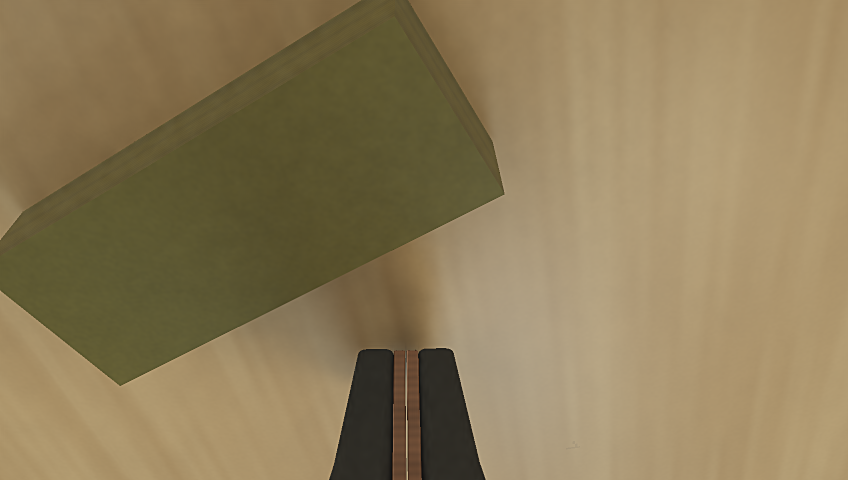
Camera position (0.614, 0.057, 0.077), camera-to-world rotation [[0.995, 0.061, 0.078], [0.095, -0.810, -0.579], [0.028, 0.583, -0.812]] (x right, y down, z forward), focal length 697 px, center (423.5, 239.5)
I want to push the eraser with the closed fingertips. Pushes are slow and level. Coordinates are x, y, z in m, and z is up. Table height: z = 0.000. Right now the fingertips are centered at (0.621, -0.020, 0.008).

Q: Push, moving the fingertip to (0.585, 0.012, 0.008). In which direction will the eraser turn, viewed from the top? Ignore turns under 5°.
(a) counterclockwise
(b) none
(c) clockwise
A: c
